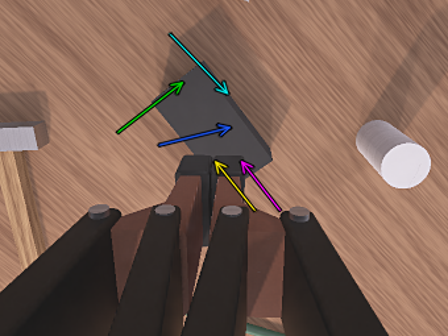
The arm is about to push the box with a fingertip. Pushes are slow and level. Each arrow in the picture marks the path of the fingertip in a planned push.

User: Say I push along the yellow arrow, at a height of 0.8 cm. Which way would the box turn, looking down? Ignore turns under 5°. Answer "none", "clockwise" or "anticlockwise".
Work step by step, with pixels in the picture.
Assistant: The push goes from (254, 210) to (215, 162).
In the picture, it goes mostly up.
The center of mass is at (214, 126).
The push's line passes left of the center of mass.
Pushing up, left of the center of mass, turns it clockwise.
Answer: clockwise
